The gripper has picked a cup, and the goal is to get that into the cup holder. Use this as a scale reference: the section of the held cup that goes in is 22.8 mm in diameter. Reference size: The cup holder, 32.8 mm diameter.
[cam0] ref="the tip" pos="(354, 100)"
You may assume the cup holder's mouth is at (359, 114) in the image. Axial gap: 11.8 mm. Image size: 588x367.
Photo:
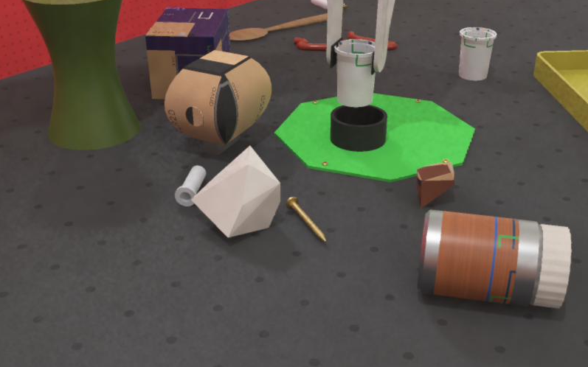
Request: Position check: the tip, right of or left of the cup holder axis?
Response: Left
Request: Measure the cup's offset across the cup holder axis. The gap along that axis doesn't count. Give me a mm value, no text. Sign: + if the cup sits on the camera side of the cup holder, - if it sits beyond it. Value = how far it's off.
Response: 3
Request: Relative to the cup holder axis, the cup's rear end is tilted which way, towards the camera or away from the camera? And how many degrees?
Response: 0.0 degrees
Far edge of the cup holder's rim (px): (359, 105)
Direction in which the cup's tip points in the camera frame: [-0.01, 0.86, 0.52]
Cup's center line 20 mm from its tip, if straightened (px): (356, 70)
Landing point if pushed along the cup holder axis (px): (354, 116)
